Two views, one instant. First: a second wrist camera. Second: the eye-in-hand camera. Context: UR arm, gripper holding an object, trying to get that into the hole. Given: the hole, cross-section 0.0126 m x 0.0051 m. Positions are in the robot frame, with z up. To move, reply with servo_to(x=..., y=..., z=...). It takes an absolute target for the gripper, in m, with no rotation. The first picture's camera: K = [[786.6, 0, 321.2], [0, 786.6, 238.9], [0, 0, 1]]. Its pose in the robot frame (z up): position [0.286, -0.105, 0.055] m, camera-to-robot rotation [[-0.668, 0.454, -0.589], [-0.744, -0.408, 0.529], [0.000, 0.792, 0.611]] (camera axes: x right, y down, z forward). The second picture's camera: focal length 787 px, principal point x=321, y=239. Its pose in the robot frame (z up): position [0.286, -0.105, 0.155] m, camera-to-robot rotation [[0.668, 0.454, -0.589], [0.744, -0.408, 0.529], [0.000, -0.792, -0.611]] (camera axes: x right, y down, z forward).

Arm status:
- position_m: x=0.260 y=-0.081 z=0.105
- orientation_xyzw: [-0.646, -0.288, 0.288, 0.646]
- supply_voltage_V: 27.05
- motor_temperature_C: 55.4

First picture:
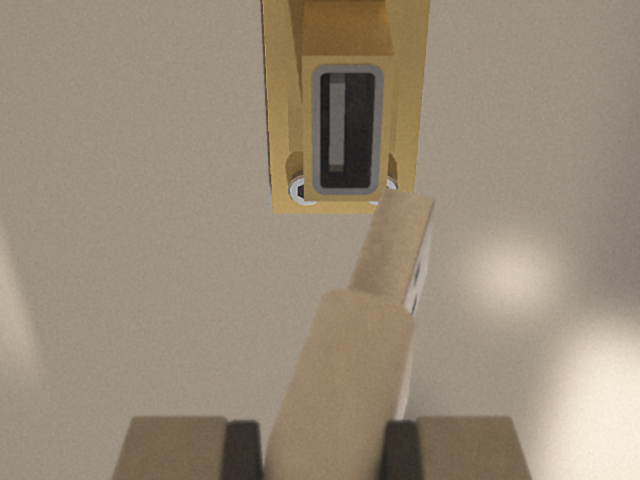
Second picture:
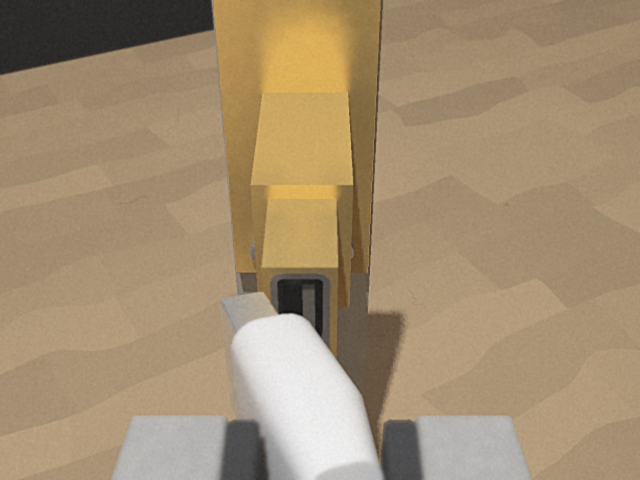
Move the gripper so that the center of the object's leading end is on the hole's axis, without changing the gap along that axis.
servo_to(x=0.264, y=-0.077, z=0.100)
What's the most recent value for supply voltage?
27.05 V
